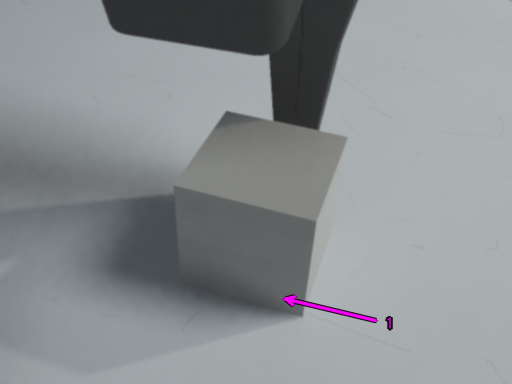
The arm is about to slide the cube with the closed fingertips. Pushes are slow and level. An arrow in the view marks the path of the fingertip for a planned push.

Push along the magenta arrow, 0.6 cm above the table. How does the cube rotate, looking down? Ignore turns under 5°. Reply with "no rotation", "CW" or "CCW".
CW
